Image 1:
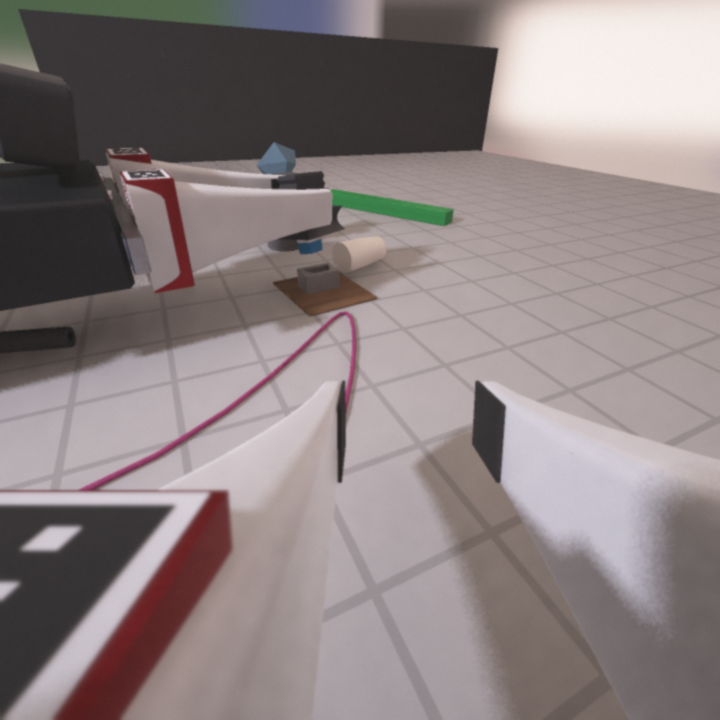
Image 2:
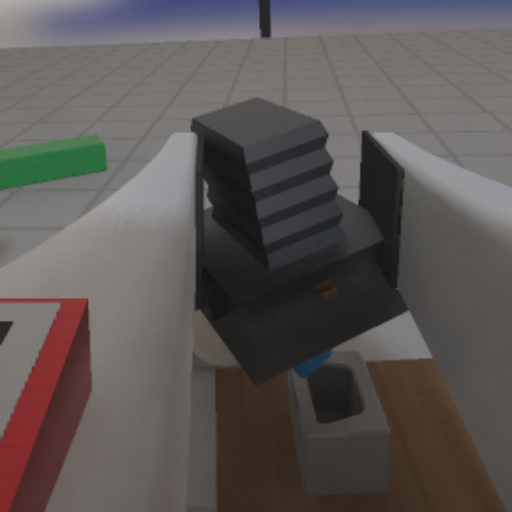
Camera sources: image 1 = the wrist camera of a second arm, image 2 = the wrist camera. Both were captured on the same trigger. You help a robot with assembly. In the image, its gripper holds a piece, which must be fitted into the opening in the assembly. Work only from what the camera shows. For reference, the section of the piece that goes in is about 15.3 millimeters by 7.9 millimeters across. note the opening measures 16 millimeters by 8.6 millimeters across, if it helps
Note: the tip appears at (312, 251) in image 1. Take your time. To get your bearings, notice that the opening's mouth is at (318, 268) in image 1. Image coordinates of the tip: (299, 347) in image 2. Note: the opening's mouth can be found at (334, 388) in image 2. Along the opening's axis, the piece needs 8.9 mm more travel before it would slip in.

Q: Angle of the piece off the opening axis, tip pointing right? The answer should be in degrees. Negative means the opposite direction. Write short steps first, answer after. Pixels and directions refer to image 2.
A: Tip at (299, 347)
30 mm back along its center line: (266, 193)
If it were straight, that would be at (294, 186)
The difference has a component of 27.8 px left
At about 6.05 px/mm, that's 27.8 / 6.05 = 4.6 mm
Its back end leans asin(4.6 / 30) = 9° that way, so its tip points right
Answer: 9
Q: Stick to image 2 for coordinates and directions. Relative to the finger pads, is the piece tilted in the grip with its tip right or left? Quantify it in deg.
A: right, 12°
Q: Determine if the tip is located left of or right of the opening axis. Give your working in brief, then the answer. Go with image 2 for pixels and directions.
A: Tip at (299, 347), opening at (334, 388)
Gap along the axis ≈ 8.9 mm
Pushed straight in, it lands at (301, 390)
Its miss has a component of 33.1 px left
Scale that way ≈ 5.65 px/mm
Offset = 33.1 / 5.65 = 5.9 mm
Answer: left
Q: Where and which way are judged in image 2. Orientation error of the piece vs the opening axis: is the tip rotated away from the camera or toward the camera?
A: away
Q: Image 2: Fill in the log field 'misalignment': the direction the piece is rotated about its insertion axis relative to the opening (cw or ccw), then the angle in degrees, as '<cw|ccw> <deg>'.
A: ccw 22
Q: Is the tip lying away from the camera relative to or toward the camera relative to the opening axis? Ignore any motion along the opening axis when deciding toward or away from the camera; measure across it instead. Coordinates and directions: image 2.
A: toward
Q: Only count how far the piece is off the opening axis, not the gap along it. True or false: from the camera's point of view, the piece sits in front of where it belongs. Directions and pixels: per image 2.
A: True
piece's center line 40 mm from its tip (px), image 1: (301, 179)
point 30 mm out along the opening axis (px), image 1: (315, 217)
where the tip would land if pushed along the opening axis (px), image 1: (313, 265)
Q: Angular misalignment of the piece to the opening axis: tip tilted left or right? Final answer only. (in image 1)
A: right
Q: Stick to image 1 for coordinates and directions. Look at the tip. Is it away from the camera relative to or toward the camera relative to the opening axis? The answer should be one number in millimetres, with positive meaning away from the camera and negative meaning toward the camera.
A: 5.3
